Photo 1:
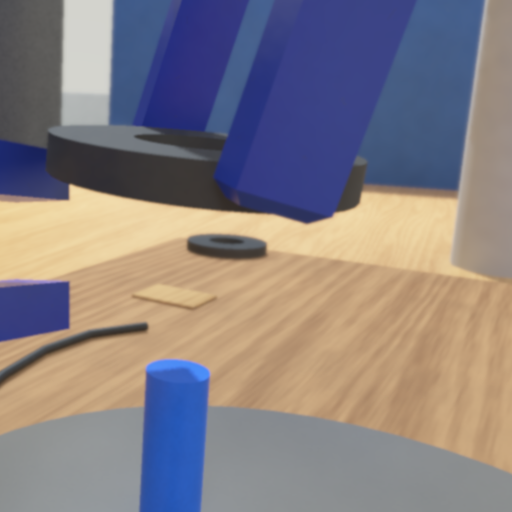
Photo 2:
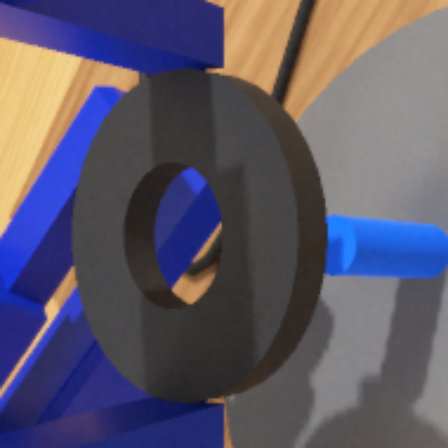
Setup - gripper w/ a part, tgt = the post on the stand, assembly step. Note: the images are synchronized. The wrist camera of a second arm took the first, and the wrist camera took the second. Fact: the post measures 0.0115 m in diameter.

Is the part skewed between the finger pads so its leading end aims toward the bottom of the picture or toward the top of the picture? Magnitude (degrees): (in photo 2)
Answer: 0°
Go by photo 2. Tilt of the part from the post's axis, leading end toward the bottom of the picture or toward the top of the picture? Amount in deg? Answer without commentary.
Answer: Up, 3°
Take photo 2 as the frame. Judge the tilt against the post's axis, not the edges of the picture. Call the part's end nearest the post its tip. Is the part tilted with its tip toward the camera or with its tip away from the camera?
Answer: It's tilted 3° with its tip away from the camera.
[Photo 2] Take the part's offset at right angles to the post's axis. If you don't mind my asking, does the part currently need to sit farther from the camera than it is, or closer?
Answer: farther
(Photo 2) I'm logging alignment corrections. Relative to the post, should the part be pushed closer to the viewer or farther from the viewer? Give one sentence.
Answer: It should be pushed farther from the viewer.
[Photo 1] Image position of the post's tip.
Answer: [177, 370]
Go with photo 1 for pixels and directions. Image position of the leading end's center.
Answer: [196, 182]
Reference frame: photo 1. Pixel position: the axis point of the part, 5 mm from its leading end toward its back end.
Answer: [200, 153]
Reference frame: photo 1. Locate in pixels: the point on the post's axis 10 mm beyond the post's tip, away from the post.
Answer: [180, 317]
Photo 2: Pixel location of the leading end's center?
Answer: [201, 235]
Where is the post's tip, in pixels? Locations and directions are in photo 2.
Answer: [332, 245]
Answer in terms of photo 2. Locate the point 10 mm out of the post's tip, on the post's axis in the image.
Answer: [296, 242]
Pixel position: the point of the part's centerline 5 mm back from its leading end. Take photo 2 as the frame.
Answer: [178, 235]
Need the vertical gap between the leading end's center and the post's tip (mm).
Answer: 34.2 mm
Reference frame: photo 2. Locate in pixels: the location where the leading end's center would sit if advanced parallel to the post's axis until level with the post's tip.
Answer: [338, 244]
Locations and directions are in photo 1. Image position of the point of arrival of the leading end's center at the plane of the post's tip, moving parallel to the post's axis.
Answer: [185, 370]
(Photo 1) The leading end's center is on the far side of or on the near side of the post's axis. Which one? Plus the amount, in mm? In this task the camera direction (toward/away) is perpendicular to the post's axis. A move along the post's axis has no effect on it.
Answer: Far side, 0.4 mm
